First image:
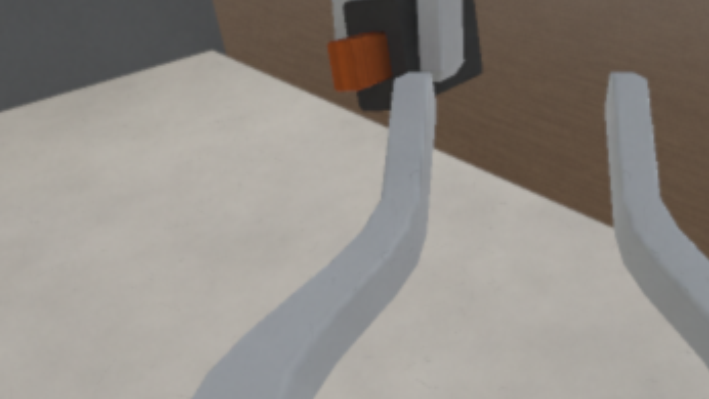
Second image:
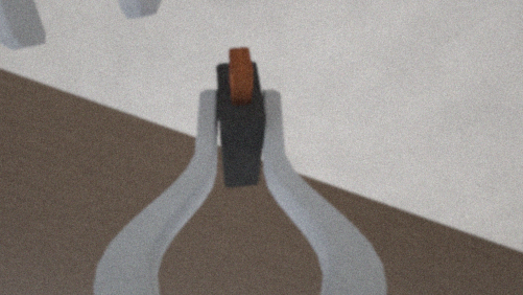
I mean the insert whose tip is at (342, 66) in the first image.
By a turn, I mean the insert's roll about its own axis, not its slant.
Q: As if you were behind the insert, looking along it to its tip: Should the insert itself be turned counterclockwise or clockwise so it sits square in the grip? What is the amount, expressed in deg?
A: 6° counterclockwise

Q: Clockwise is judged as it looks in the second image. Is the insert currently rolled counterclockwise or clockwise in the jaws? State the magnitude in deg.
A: 6° counterclockwise

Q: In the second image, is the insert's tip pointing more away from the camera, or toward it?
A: toward

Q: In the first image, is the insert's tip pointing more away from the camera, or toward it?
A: toward
